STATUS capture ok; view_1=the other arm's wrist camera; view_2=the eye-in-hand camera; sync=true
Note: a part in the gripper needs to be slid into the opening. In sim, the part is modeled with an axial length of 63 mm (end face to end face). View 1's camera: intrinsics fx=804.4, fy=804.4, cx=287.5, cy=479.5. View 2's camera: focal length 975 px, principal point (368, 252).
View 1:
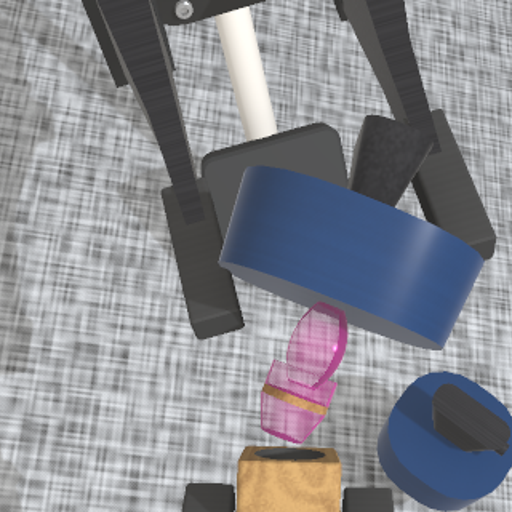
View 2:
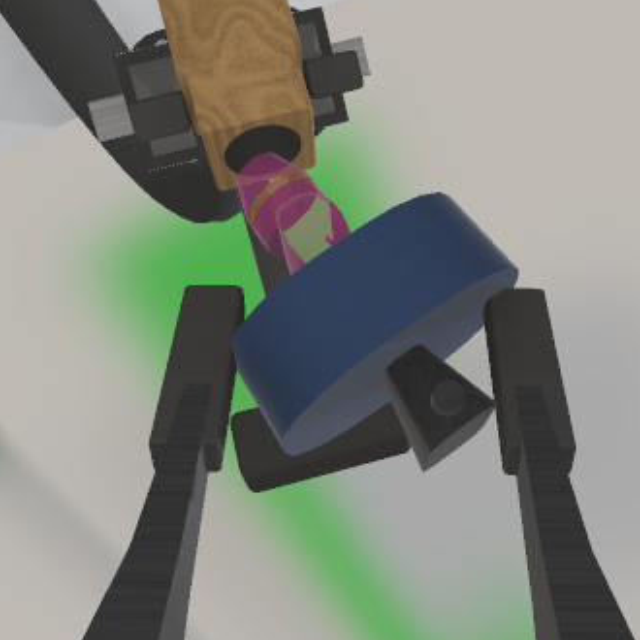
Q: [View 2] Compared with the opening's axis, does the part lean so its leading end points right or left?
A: Left

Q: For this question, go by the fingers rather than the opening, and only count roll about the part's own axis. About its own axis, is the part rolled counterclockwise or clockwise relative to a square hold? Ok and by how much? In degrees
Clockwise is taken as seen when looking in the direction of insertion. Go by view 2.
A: Counterclockwise, 0.1°

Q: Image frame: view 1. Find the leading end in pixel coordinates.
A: (281, 435)

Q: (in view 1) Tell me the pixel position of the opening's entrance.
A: (289, 453)

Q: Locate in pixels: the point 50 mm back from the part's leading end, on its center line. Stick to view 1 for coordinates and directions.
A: (367, 209)

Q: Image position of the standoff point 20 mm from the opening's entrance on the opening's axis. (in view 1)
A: (292, 360)

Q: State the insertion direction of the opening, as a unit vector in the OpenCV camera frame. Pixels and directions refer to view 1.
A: [-0.03, 0.99, 0.16]

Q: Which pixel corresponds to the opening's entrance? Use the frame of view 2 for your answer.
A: (263, 151)

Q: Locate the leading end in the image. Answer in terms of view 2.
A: (258, 172)

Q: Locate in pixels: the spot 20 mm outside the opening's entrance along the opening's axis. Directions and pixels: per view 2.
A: (289, 244)

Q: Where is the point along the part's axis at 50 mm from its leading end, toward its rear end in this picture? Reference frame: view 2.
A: (412, 379)

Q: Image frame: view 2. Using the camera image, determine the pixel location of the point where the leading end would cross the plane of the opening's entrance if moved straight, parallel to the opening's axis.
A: (253, 154)

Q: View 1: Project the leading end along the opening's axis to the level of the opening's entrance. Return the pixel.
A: (280, 453)
